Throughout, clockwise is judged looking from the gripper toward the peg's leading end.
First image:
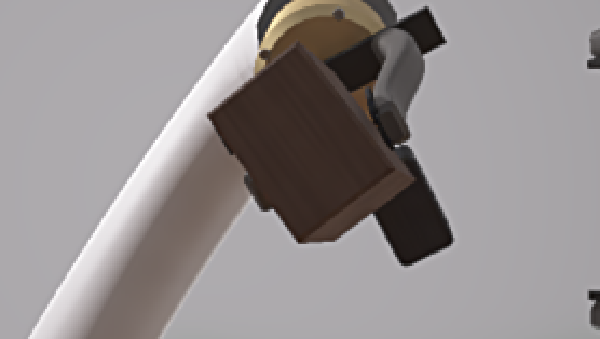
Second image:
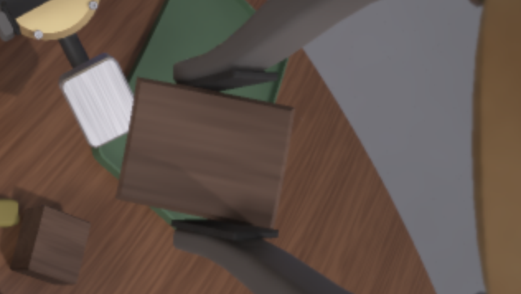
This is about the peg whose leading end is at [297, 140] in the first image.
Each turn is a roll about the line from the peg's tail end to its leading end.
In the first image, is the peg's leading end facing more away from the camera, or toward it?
Toward
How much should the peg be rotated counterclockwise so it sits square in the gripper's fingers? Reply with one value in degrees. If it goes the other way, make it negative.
11
